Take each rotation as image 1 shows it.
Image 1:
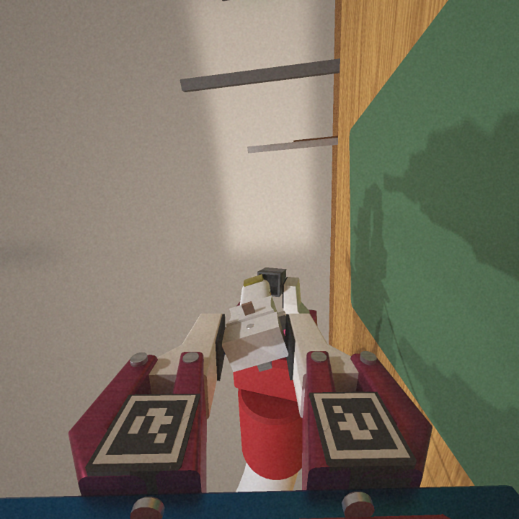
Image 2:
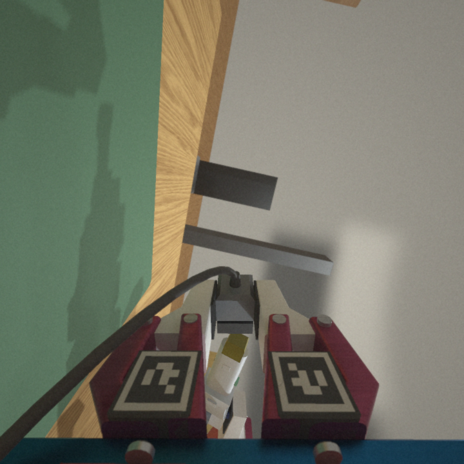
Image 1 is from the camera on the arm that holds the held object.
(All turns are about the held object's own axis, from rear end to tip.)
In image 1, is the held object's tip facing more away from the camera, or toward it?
Away
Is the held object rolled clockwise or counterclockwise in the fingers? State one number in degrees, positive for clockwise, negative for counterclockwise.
-18.8
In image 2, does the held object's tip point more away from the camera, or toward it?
Toward
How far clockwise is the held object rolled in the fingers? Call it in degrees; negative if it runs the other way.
-18.8
